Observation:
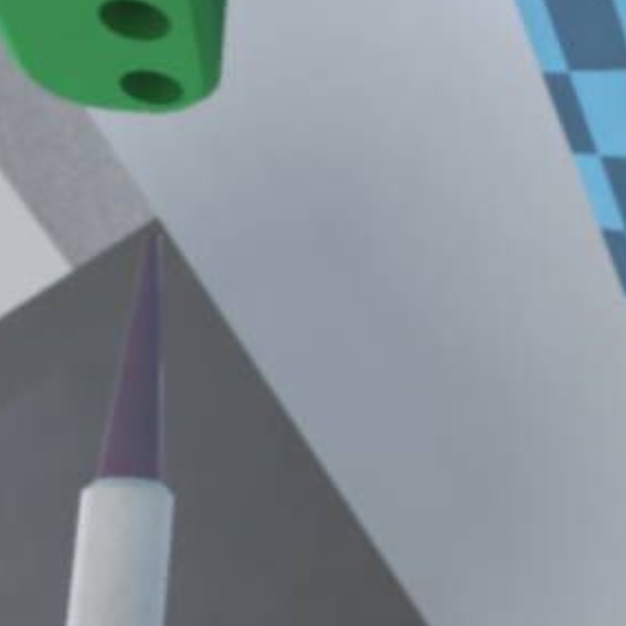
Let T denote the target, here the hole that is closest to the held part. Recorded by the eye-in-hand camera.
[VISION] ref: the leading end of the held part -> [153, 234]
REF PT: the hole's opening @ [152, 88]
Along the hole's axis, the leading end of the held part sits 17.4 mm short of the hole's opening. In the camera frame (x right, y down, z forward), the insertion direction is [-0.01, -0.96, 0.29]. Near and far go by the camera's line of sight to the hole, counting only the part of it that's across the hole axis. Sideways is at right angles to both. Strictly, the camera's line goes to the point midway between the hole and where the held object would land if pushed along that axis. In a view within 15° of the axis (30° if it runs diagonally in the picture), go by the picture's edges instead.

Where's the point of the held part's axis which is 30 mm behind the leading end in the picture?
[124, 539]
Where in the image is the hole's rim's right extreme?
[184, 94]
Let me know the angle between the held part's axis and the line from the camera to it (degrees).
66.5°
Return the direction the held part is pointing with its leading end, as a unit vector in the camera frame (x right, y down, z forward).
[-0.01, -0.96, 0.29]
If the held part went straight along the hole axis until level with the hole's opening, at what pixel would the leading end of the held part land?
[168, 80]
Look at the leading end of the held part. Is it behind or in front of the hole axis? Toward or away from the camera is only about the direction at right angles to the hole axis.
in front
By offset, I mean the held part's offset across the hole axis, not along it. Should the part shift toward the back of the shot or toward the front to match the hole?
Toward the back
